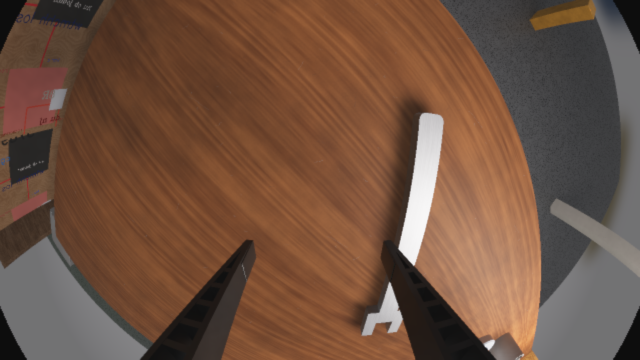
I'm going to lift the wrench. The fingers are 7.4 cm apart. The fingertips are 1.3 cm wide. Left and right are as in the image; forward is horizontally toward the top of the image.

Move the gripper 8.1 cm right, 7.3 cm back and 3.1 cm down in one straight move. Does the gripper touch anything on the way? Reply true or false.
false

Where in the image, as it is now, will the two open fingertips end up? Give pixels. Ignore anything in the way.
[368, 294] and [439, 284]
